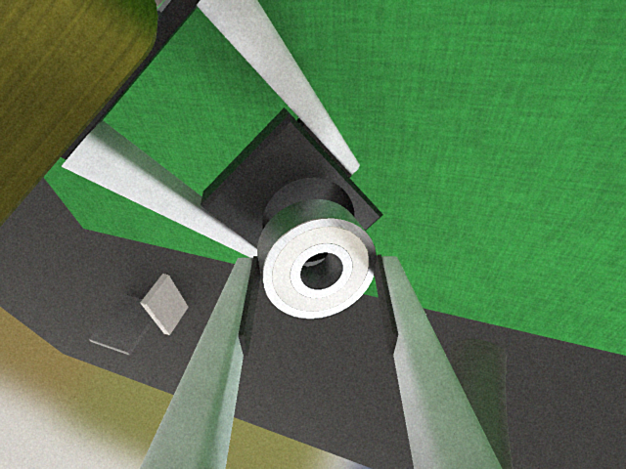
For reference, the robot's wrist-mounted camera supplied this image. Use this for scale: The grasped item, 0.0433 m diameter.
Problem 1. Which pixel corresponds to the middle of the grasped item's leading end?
(310, 248)

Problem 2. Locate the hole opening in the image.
(309, 222)

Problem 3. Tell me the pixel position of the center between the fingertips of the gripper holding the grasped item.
(317, 265)

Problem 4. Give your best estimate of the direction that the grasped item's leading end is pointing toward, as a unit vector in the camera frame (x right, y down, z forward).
[-0.25, -0.45, 0.85]

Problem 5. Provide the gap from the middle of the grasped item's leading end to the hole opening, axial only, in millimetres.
23.3

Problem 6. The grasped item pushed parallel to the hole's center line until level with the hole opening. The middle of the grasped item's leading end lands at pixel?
(300, 223)

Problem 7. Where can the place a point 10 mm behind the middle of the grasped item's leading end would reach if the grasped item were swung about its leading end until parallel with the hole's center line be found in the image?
(315, 261)

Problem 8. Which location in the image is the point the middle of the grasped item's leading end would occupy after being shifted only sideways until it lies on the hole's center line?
(320, 247)

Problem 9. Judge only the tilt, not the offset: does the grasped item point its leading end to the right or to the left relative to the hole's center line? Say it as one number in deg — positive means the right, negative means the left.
-3

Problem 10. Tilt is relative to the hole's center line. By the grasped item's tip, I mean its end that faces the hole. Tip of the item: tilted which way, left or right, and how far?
3° to the left
